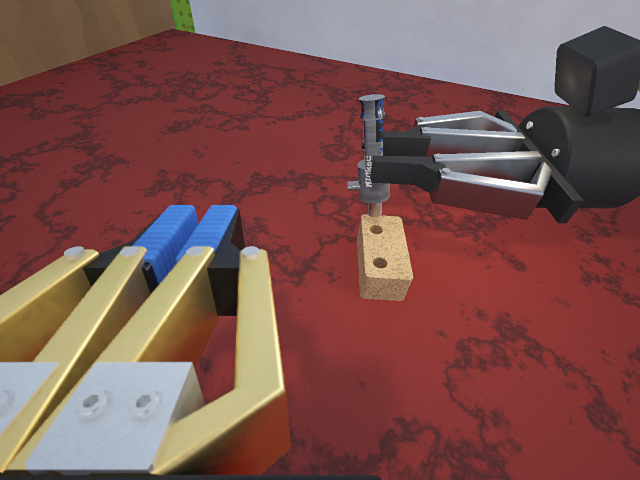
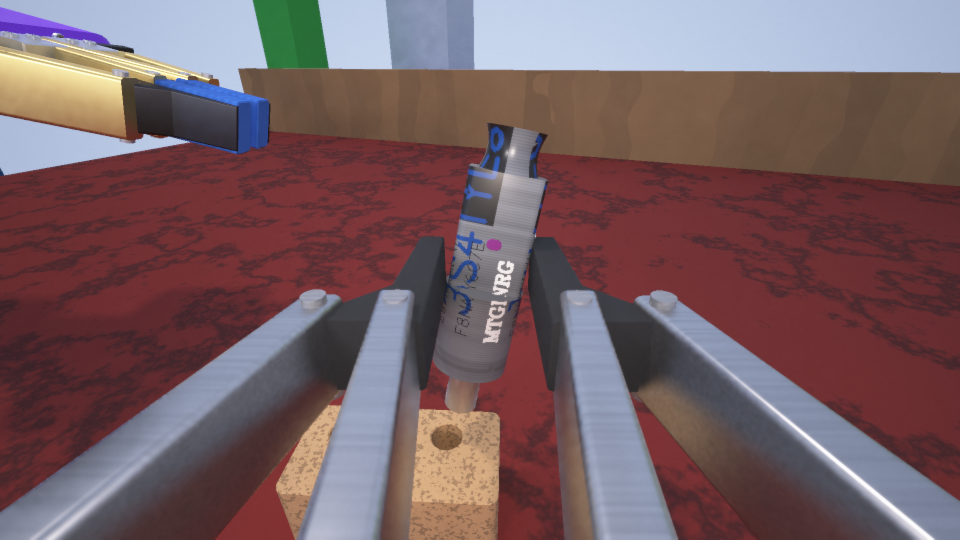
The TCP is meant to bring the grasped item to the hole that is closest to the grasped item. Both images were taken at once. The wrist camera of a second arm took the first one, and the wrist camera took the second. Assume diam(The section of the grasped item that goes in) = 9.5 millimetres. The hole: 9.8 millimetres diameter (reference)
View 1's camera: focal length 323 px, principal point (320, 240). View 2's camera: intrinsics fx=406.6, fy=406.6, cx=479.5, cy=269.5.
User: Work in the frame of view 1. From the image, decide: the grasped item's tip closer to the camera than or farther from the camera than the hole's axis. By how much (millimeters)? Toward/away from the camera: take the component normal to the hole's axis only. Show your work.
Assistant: View 1: lower end at (374, 214), hole at (376, 229)
View 2: lower end at (459, 403), hole at (447, 435)
Let g be the gap along the axis, d the offset away from view 1's camera, and s the offset to the right in view 1
s ≈ -3.6 mm
In view 1 it looks 10.5 mm out along the axis: 0.73 g + 0.68 d + 0.01 s = 10.5
In view 2 it looks 4.5 mm across the axis (right is positive): 0.91 d - 0.41 s = 4.5
Solving: g = 11.3 mm, d = 3.3 mm
Final answer: Farther, 3.3 mm
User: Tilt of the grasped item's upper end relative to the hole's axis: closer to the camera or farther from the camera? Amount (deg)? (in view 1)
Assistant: Farther, 8°
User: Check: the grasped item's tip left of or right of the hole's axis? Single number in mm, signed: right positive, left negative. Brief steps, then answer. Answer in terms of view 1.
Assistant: Lower end at (374, 214), hole at (376, 229)
Gap along the axis ≈ 11.2 mm
Pushed straight in, it lands at (372, 225)
Its miss has a component of 4.8 px left
Scale that way ≈ 1.34 px/mm
Offset = 4.8 / 1.34 = 3.6 mm
Final answer: -3.6
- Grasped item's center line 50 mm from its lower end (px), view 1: (373, 147)
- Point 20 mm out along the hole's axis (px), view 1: (381, 209)
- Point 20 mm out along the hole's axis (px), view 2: (444, 387)
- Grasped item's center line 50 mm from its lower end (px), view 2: (492, 248)
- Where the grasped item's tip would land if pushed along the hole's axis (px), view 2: (460, 429)
